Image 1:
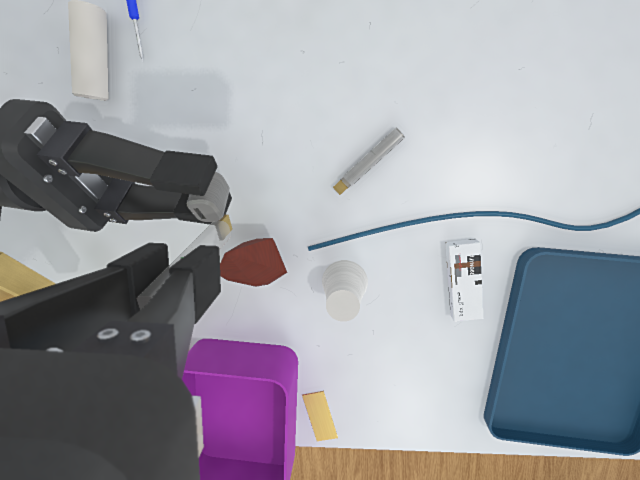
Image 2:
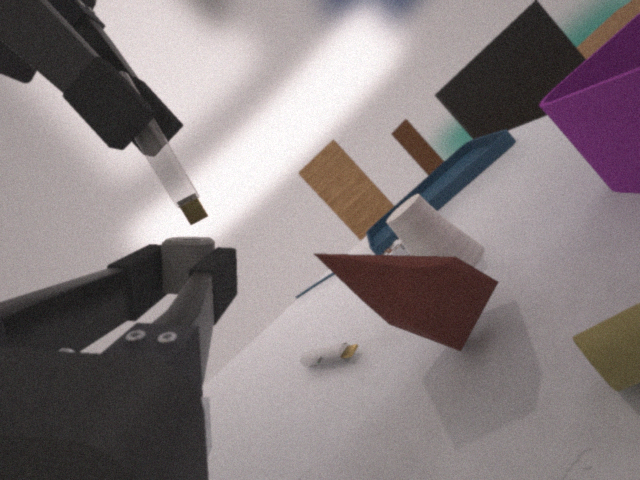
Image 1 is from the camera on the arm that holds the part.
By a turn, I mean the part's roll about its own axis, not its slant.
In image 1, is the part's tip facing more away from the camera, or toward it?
away

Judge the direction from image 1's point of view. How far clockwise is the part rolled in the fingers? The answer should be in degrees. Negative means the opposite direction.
-9
